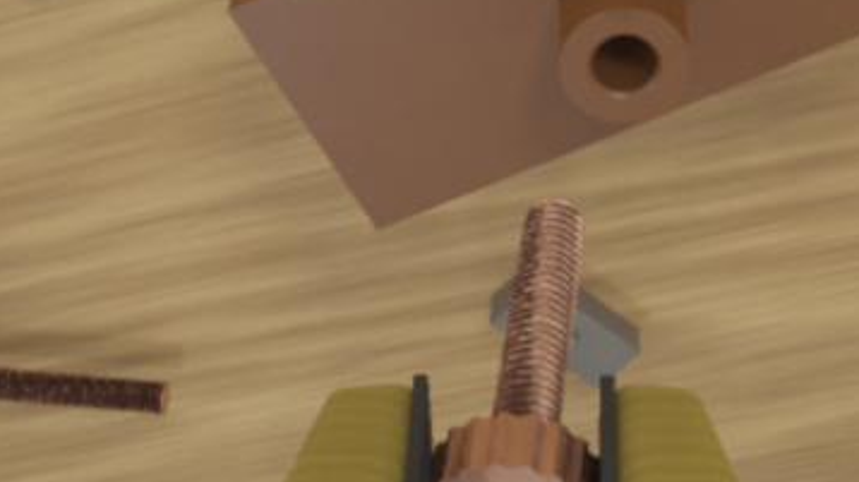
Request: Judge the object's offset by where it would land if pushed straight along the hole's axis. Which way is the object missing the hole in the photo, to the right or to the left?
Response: It's missing it to the left.
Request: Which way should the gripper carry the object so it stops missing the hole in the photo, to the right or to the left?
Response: It should carry it to the right.
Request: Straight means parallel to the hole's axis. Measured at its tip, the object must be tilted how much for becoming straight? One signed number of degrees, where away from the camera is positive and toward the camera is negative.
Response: +4°
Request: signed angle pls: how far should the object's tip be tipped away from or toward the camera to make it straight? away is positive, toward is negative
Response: +4°
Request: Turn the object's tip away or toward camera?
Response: away
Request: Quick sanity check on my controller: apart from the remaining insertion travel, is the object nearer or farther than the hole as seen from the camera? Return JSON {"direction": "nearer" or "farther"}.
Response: {"direction": "farther"}
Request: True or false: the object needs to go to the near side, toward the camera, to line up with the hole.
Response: True
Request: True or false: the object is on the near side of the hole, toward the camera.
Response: False
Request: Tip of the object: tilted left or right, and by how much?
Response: Right by 5°
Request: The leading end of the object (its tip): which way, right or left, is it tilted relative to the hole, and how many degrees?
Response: Right, 5°
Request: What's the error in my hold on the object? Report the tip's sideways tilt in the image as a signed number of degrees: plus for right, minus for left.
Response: 5°
